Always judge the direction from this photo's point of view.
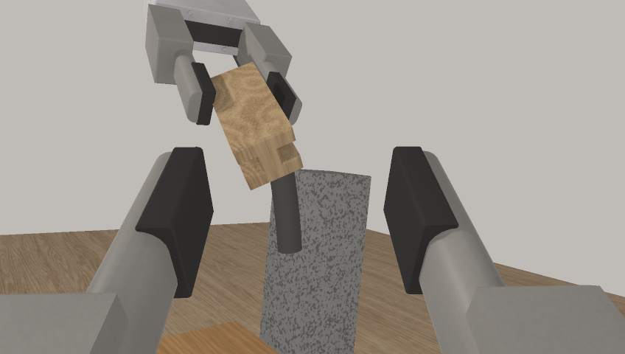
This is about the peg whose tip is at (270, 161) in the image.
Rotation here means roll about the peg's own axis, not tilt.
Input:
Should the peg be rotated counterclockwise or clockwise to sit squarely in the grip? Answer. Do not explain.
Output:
clockwise
